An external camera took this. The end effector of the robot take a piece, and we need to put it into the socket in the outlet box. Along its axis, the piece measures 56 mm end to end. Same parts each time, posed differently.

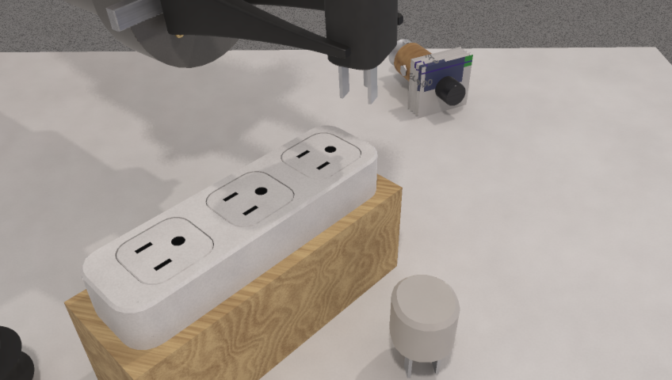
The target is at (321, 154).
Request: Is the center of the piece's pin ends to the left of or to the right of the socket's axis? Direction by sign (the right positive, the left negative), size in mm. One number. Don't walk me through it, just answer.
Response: 18.6
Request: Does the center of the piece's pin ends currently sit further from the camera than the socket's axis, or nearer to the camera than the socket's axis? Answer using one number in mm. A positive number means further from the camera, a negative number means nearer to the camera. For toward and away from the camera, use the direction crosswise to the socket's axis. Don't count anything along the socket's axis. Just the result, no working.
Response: 2.4
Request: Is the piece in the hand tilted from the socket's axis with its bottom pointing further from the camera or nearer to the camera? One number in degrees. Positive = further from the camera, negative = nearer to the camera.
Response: 1
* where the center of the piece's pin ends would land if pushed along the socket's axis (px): (362, 151)

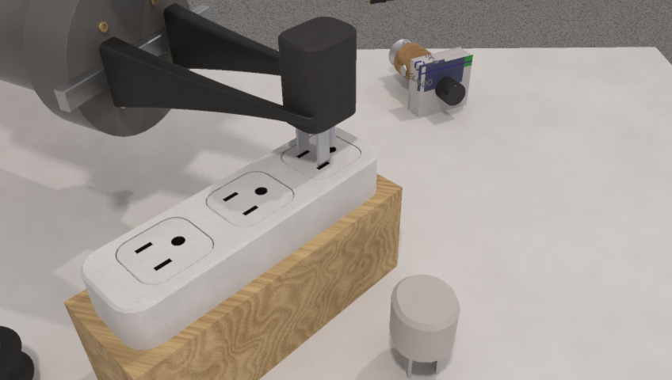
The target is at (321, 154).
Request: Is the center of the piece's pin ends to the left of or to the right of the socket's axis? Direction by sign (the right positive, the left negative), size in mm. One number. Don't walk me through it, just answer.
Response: 0.2
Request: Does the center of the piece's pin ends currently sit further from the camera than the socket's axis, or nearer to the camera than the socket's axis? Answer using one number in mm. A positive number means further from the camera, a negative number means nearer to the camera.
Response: -0.2
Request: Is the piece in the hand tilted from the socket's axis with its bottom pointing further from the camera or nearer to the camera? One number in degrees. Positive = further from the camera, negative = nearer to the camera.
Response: 0
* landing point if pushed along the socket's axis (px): (321, 155)

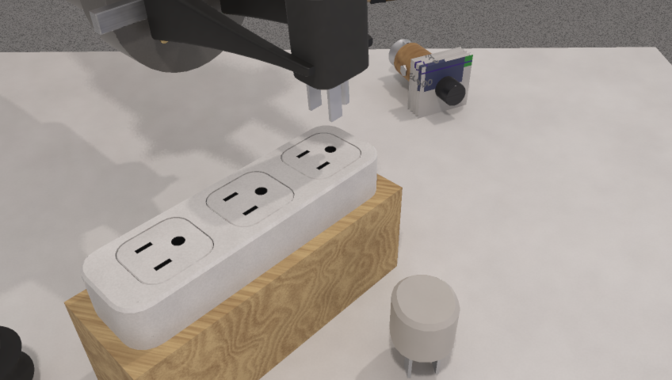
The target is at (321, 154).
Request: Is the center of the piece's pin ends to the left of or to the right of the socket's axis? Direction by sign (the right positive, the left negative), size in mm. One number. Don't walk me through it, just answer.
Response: 6.2
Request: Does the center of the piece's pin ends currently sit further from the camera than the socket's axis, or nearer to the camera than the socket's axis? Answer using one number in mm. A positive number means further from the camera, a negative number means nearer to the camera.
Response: 2.3
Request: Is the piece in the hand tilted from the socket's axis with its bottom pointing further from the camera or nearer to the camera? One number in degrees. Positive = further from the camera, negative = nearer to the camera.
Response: 2
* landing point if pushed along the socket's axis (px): (335, 151)

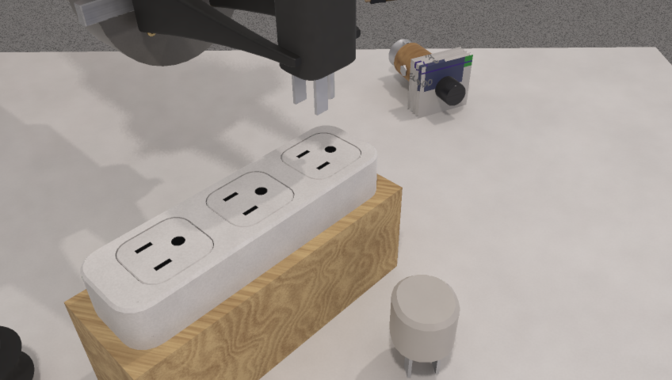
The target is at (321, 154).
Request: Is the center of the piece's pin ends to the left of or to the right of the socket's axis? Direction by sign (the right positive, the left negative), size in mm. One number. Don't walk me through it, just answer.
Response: 0.0
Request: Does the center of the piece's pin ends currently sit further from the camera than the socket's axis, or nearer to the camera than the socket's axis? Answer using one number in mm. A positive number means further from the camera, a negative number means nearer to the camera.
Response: 0.0
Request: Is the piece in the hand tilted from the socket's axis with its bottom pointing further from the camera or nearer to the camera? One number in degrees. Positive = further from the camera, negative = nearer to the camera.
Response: 0
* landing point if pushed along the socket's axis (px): (321, 154)

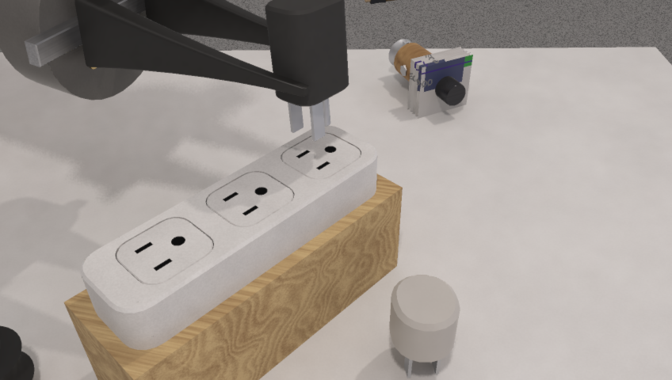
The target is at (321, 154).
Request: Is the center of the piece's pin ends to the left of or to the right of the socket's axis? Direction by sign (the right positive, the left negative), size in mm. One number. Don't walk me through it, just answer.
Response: -1.8
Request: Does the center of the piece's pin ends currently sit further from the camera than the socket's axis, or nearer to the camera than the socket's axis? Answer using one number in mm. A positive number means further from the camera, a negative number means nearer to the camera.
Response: -0.8
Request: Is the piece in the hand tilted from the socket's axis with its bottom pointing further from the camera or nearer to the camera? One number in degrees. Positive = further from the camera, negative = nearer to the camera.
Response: -5
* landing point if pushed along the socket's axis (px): (317, 156)

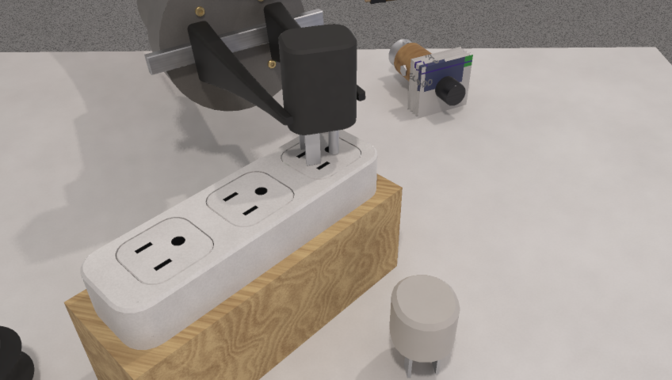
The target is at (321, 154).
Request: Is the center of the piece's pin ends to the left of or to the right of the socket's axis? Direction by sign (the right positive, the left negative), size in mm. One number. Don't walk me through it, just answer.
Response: 0.0
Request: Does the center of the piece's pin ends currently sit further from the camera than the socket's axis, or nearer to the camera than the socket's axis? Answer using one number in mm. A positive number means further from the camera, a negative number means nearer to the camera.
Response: 0.3
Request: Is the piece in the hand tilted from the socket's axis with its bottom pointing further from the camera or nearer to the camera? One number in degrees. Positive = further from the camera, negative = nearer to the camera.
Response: 0
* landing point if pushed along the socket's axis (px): (321, 154)
